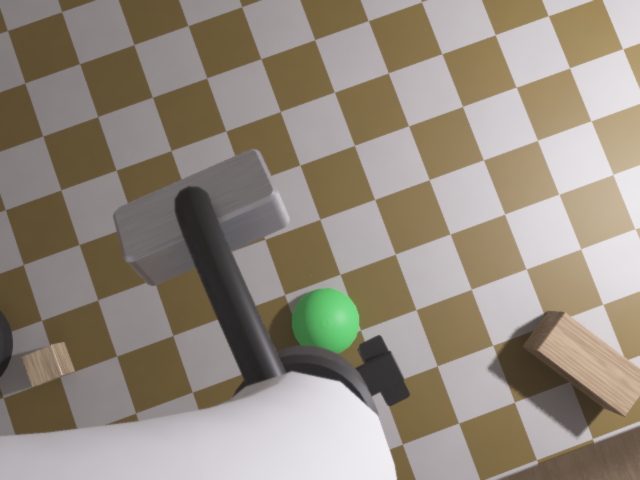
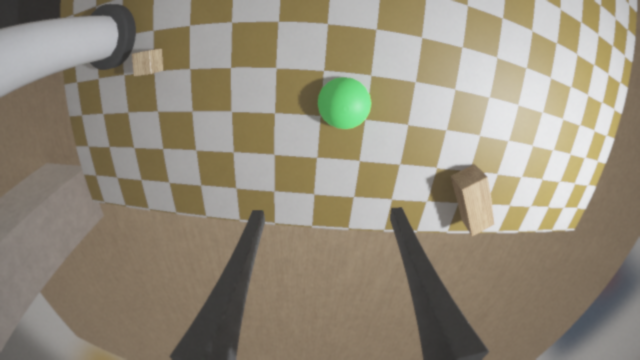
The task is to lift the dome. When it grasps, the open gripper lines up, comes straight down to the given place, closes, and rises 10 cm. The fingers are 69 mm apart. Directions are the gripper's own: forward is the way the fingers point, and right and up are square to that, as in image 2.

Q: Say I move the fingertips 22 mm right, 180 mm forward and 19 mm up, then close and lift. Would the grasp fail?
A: No

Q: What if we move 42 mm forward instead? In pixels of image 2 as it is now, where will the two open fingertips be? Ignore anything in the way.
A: [276, 179] and [377, 176]

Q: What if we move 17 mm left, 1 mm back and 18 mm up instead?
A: [228, 188] and [361, 186]

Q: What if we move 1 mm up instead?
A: [264, 213] and [390, 211]

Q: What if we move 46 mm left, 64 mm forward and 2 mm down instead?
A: [223, 169] and [310, 167]
